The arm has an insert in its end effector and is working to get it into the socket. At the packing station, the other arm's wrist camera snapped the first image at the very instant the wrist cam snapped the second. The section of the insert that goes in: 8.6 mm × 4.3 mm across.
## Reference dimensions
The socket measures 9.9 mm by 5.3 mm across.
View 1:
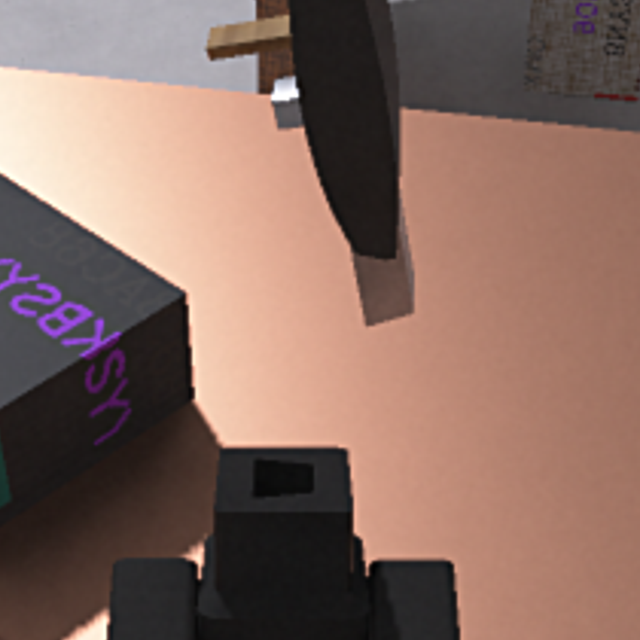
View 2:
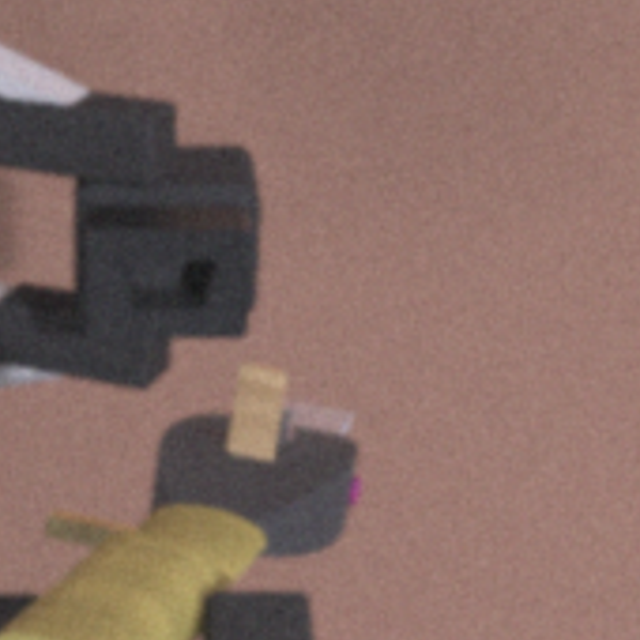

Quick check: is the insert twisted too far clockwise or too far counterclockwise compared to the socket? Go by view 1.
clockwise
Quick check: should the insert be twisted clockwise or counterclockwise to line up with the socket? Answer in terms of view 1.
counterclockwise
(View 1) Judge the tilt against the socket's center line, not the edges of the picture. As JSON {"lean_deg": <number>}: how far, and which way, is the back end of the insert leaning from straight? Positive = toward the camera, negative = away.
{"lean_deg": 18}
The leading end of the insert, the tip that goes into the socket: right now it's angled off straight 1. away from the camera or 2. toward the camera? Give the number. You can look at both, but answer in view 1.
1
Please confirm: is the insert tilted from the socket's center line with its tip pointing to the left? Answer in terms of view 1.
No
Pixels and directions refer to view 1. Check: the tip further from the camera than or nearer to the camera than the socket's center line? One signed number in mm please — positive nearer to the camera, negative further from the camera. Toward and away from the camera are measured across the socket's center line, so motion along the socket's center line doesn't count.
-13.7
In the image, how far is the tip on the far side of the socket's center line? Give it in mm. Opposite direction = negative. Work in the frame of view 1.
13.7
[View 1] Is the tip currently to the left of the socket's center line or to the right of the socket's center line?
Right
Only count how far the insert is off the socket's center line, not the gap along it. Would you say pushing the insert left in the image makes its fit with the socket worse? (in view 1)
No
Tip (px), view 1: (391, 299)
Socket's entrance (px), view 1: (283, 478)
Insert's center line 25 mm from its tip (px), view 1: (343, 37)
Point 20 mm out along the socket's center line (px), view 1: (284, 246)
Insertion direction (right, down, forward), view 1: [-0.01, 0.92, 0.40]
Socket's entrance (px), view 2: (168, 284)
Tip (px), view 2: (308, 425)
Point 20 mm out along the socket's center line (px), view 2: (173, 364)
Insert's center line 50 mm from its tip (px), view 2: (171, 567)
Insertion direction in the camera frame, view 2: [0.01, -0.49, 0.87]
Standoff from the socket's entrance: 12.2 mm
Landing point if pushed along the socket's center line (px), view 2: (299, 374)
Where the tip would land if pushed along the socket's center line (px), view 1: (387, 428)
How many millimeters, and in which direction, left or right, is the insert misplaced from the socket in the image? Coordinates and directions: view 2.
11.8 mm, right
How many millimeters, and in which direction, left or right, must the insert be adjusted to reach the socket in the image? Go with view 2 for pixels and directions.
11.8 mm, left
